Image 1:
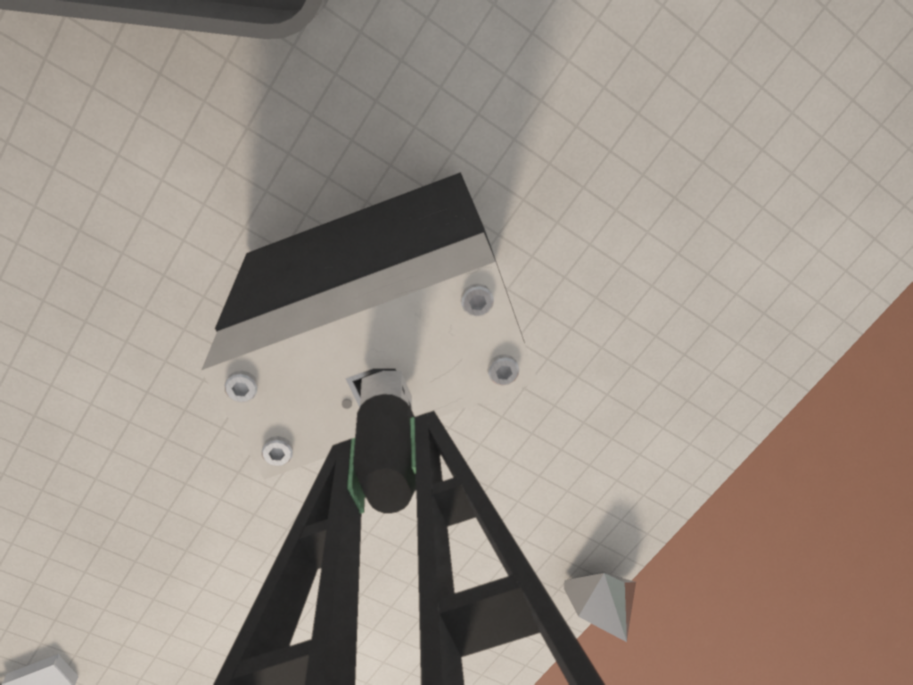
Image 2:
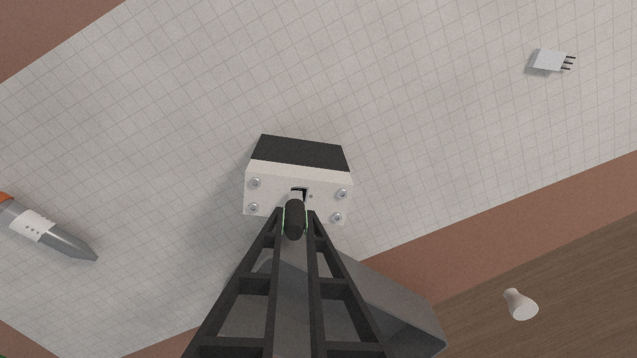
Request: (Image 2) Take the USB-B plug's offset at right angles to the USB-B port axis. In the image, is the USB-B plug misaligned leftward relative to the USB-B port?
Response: Yes
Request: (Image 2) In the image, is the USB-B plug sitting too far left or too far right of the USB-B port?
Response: Left
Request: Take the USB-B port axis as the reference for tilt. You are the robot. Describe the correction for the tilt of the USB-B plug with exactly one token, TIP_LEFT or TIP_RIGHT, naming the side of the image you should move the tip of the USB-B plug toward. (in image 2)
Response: TIP_RIGHT
